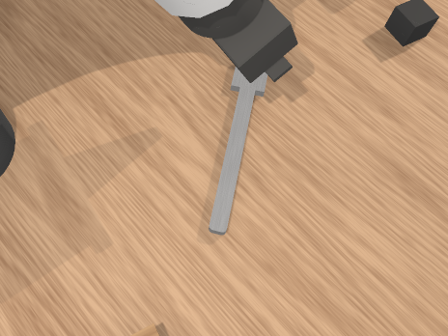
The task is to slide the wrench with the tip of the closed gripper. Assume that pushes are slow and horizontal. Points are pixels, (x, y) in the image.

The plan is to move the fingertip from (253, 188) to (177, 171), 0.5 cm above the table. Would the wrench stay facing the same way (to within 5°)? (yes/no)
no
